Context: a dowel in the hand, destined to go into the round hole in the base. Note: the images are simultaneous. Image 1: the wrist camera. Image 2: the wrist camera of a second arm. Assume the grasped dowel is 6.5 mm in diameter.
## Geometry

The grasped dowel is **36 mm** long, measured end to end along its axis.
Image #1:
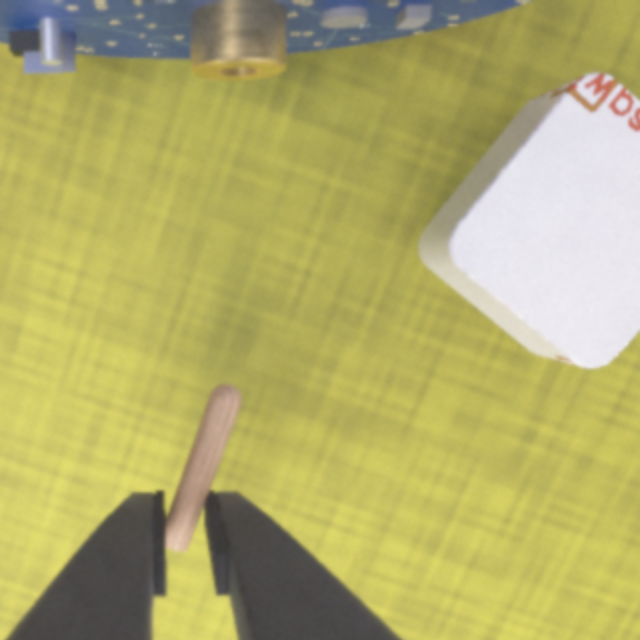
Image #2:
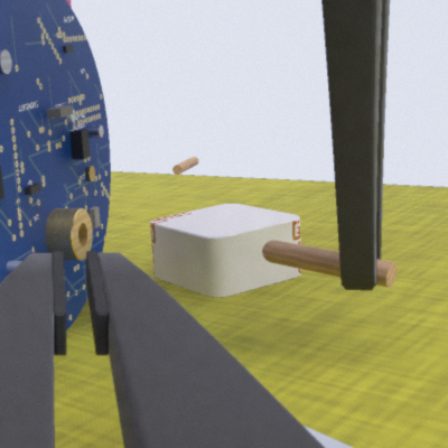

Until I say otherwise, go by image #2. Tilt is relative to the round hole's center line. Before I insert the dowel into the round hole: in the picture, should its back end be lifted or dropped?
Lifted
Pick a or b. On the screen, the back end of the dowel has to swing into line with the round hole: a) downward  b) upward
b
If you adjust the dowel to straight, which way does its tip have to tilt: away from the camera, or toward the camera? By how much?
Toward the camera, 17 degrees
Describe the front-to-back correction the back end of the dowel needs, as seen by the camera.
Leaning away from the camera
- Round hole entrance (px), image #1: [238, 71]
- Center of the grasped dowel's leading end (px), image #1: [230, 385]
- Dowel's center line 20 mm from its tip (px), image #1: [197, 477]
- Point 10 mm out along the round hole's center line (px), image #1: [237, 133]
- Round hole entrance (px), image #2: [83, 234]
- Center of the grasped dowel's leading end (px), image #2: [263, 249]
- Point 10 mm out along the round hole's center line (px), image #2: [113, 234]
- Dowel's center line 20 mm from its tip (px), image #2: [332, 263]
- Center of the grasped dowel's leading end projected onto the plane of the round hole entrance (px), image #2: [83, 246]
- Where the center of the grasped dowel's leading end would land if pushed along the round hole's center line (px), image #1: [234, 76]
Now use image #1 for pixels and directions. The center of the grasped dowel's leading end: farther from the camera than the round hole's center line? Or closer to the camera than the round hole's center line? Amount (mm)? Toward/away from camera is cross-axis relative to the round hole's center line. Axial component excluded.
3.8 mm farther
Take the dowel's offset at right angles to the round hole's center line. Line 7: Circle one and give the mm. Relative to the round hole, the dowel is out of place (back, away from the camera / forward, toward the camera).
Back, away from the camera, 3.8 mm
